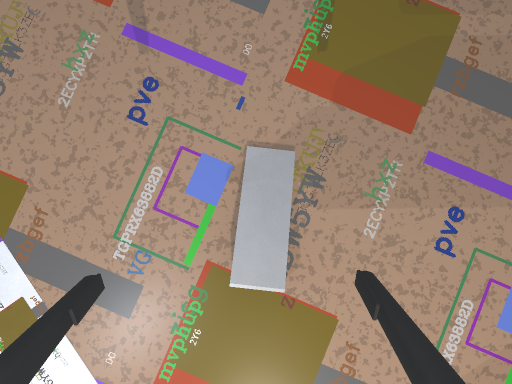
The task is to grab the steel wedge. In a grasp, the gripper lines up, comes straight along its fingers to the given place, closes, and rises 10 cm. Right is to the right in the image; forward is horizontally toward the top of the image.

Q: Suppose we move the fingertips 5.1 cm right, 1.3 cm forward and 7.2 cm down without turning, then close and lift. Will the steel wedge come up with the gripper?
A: No.

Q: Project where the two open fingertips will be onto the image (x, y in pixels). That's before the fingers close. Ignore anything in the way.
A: (243, 228) and (387, 226)

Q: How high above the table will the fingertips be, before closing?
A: 0.7 cm

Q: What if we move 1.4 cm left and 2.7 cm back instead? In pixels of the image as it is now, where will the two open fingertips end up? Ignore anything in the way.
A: (63, 353) and (319, 349)

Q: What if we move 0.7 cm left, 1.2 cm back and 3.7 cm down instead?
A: (131, 281) and (314, 278)
